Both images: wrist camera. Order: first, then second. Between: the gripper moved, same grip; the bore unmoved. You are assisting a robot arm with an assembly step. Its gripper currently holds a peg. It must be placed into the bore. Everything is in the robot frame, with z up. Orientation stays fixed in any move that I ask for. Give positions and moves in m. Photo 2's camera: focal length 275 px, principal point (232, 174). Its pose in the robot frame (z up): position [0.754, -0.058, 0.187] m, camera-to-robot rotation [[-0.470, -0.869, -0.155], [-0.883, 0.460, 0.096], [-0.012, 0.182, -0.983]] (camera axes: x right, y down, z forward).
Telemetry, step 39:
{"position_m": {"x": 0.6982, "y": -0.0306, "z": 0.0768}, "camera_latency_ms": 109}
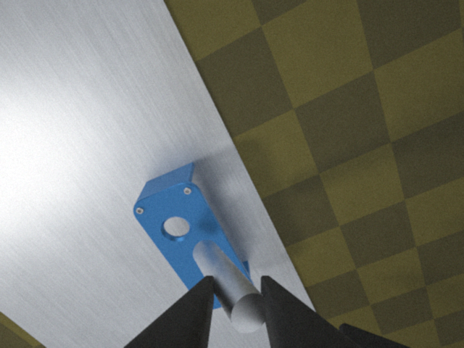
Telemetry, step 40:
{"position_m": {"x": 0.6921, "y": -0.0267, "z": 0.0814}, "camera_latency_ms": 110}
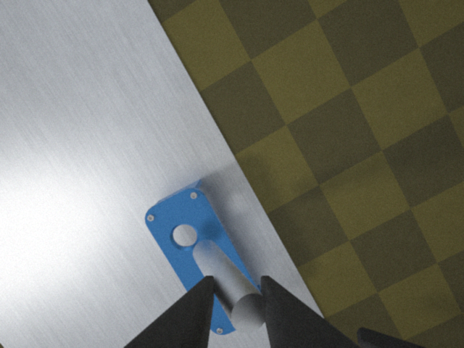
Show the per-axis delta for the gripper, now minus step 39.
{"x": -0.0061, "y": 0.0039, "z": 0.0046}
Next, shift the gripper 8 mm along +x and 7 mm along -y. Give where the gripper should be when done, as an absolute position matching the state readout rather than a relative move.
{"x": 0.7001, "y": -0.0337, "z": 0.0814}
